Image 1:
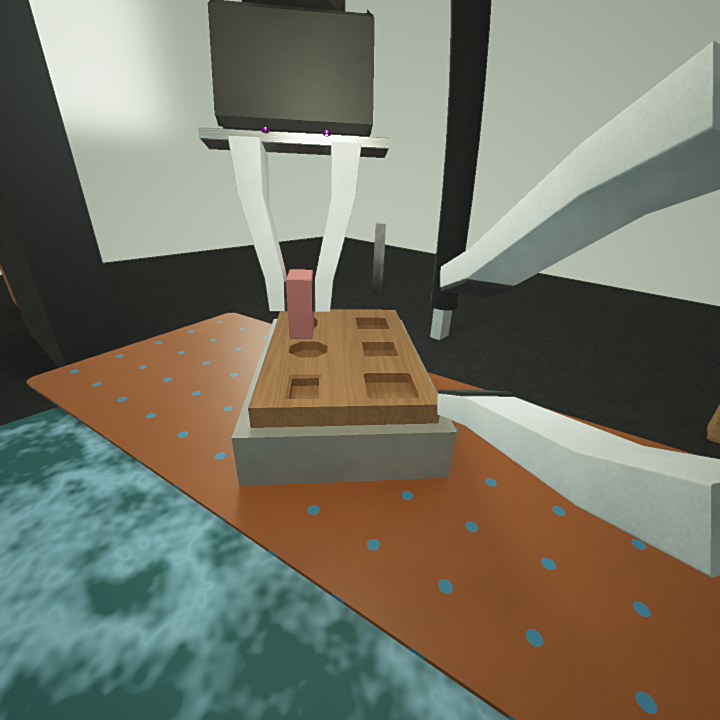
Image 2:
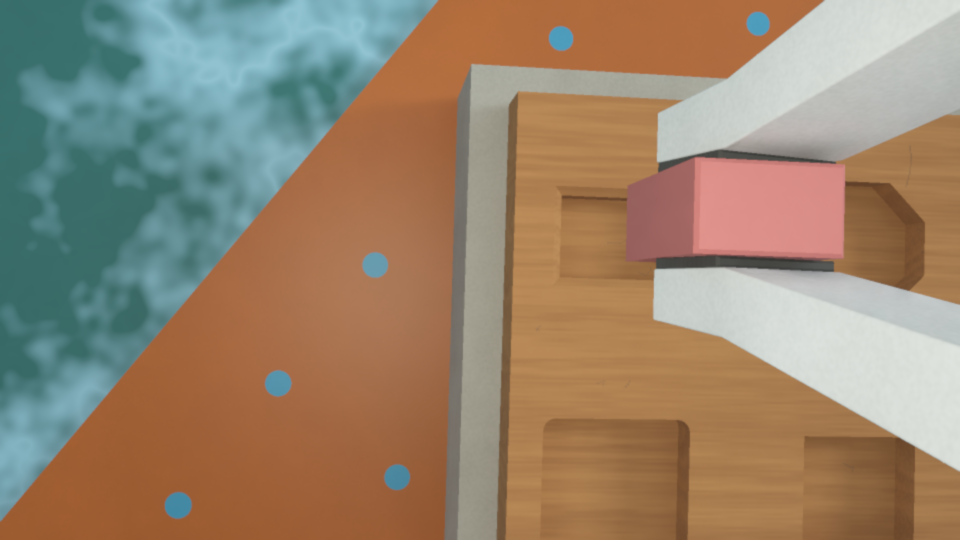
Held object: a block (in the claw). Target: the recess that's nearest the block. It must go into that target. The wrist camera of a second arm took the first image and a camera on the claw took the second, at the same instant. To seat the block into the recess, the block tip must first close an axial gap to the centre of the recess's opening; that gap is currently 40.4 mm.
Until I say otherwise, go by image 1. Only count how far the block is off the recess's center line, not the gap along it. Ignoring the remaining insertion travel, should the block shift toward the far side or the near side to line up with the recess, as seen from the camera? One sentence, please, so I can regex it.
It should shift toward the near side.
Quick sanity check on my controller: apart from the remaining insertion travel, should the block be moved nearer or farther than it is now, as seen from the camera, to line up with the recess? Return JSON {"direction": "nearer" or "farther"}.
{"direction": "nearer"}
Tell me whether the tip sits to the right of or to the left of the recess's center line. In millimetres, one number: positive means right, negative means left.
0
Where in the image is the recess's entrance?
(304, 386)
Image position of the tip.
(302, 332)
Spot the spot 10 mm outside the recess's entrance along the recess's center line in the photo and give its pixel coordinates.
(304, 373)
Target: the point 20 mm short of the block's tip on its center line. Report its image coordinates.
(301, 303)
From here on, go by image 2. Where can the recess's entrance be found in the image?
(622, 237)
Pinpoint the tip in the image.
(685, 225)
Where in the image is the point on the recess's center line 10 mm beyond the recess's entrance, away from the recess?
(633, 235)
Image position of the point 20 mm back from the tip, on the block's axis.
(725, 217)
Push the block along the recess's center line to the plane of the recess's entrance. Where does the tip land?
(628, 237)
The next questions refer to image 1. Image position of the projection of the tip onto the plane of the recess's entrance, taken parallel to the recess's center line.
(304, 384)
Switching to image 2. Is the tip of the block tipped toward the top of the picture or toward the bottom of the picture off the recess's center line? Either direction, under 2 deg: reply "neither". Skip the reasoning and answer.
neither
